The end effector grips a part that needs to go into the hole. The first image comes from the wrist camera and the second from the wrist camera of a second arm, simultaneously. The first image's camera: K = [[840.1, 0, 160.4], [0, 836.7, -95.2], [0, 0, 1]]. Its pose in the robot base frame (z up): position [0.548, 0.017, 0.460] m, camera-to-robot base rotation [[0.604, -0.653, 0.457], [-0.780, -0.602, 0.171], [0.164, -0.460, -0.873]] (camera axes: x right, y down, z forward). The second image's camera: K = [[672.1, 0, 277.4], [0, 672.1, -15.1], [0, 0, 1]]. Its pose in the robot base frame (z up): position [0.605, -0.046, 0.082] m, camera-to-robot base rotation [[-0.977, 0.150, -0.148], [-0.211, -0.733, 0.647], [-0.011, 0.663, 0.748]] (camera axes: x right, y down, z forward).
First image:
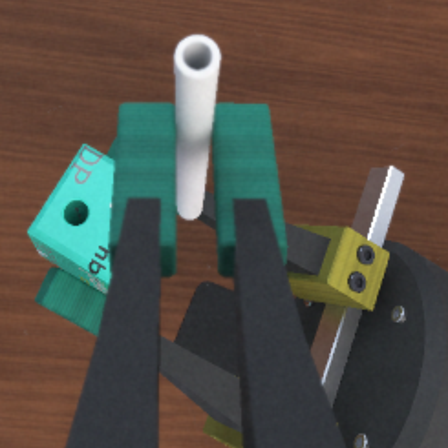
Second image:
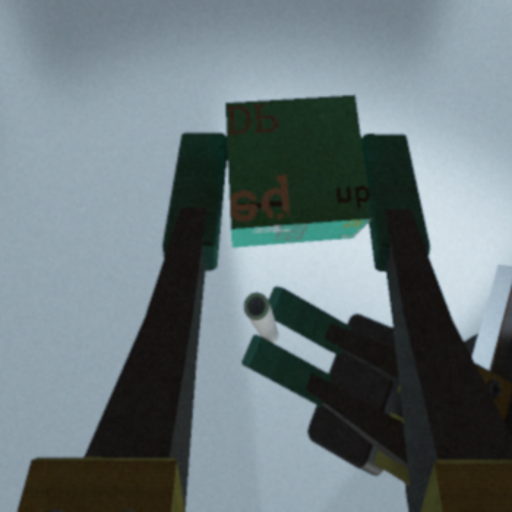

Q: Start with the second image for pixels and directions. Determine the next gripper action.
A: Swing the part's rear end 4 degrees left and 2 degrees up in the image, pivoting on its tip. Move the part 9.7 mm right and 27.9 mm up in the image. Then push it straight in.
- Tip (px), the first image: (189, 206)
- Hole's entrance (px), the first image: (75, 212)
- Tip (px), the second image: (256, 306)
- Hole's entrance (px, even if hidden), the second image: (300, 171)
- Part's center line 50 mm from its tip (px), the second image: (264, 323)
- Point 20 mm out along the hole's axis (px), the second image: (294, 189)
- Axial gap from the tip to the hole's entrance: 16.5 mm
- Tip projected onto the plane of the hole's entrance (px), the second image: (257, 301)
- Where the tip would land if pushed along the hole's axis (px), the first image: (189, 224)
